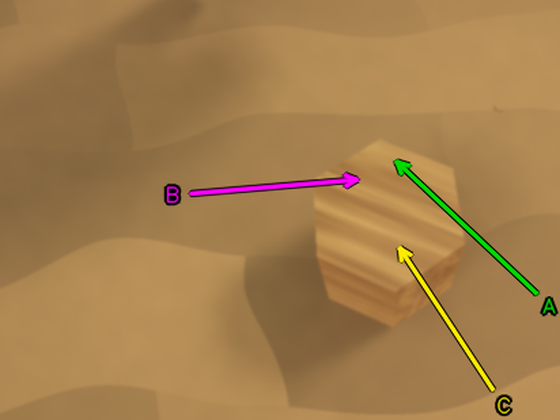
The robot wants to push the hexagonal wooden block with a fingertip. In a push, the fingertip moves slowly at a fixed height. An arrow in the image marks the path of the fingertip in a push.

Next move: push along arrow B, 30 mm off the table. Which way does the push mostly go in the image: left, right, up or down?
right

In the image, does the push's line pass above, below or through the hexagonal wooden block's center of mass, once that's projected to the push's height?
Above it

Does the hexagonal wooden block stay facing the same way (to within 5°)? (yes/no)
no
